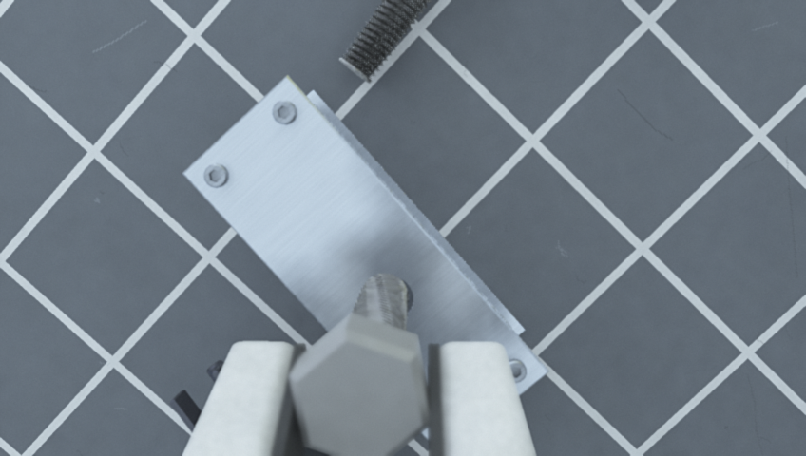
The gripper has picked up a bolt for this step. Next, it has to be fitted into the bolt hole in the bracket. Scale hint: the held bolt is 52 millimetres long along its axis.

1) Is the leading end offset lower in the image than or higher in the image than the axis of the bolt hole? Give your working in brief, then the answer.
Leading end at (384, 295), bolt hole at (390, 299)
Gap along the axis ≈ 7.3 mm
Pushed straight in, it lands at (386, 287)
Its miss has a component of 11.6 px toward the top of the picture
Scale that way ≈ 4.49 px/mm
Offset = 11.6 / 4.49 = 2.6 mm
Final answer: higher
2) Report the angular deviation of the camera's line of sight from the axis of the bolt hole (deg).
15
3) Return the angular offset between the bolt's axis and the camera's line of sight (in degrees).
14
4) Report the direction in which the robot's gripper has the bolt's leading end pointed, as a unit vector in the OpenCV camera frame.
[0.03, -0.13, 0.99]
